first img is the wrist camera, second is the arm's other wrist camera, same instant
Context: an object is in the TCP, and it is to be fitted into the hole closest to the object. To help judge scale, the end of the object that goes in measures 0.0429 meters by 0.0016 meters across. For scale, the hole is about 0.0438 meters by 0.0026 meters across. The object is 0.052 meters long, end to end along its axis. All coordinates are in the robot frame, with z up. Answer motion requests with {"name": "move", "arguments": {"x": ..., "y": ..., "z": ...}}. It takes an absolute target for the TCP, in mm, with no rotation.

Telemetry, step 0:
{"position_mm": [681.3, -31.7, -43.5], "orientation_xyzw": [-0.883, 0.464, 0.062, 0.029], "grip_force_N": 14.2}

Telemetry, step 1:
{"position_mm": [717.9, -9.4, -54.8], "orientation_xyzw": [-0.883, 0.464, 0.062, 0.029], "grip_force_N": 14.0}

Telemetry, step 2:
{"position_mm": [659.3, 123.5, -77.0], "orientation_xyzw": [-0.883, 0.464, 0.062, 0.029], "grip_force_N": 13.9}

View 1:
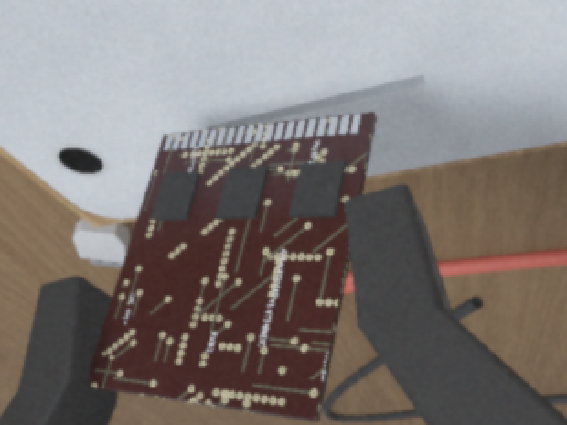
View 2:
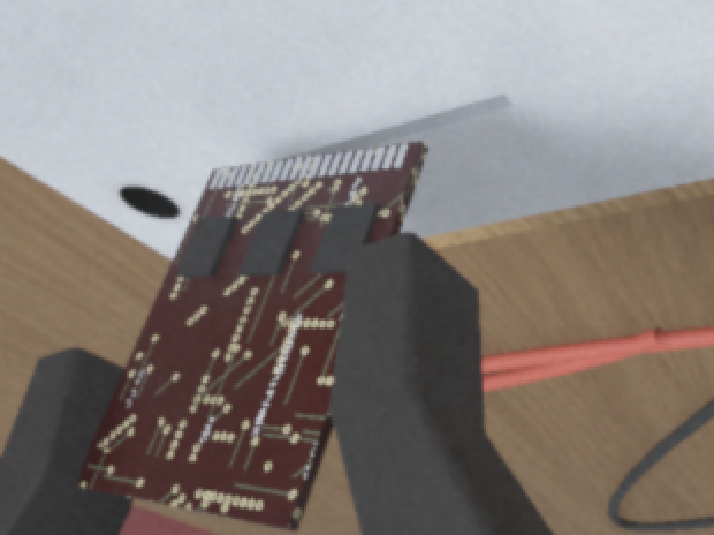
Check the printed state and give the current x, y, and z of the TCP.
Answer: [659.3, 123.5, -77.0]

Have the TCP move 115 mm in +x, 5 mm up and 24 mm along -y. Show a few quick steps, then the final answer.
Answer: Now at [659.3, 123.5, -77.0]
Move by [115.0, -24.0, 5.0]
x: 659.3 + 115.0 = 774.3
y: 123.5 - 24.0 = 99.5
z: -77.0 + 5.0 = -72.0
=> {"name": "move", "arguments": {"x": 774.3, "y": 99.5, "z": -72.0}}

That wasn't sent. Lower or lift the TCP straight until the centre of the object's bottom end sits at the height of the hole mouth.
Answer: {"name": "move", "arguments": {"x": 659.3, "y": 123.5, "z": -85.8}}
